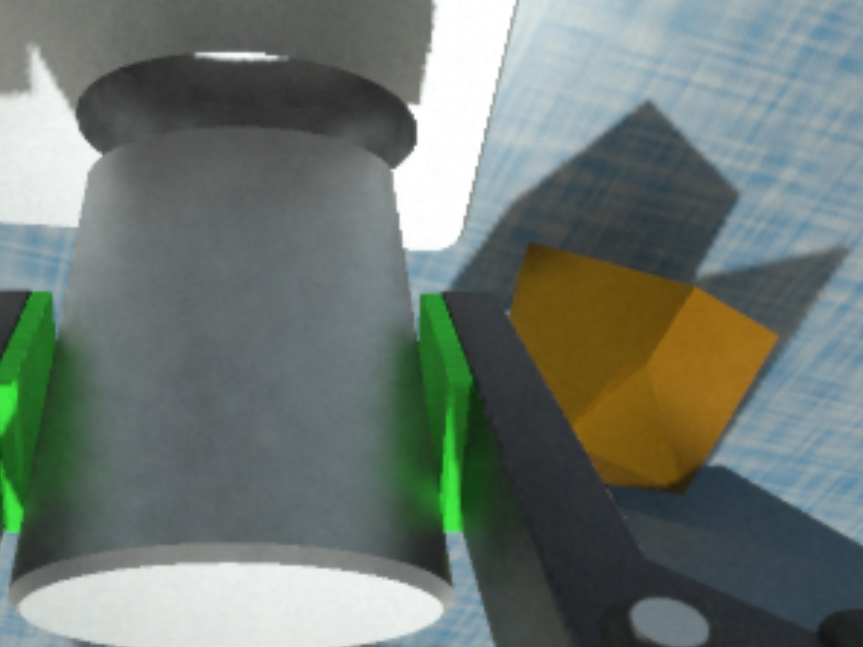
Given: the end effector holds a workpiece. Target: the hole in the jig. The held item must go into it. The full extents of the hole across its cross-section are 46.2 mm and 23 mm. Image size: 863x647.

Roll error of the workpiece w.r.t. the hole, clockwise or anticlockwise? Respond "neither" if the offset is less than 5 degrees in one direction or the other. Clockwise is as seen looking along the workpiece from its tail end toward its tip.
neither
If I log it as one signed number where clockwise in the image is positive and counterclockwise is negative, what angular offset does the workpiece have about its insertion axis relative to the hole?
-3°
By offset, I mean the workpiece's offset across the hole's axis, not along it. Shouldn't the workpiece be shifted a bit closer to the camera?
Yes
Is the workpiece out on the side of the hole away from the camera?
Yes
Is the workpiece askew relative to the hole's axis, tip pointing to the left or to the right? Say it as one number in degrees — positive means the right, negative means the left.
-1
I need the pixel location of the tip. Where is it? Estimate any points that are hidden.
[241, 175]
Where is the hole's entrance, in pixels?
[247, 127]
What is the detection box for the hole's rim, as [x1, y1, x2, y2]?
[77, 52, 418, 195]
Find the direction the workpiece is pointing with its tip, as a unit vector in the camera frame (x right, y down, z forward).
[0.00, -0.66, 0.75]
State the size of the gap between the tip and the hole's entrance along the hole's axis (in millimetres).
5.9 mm
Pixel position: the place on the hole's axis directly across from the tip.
[246, 153]
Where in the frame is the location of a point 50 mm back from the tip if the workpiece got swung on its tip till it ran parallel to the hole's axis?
[221, 481]
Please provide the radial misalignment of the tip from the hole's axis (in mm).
3.7 mm
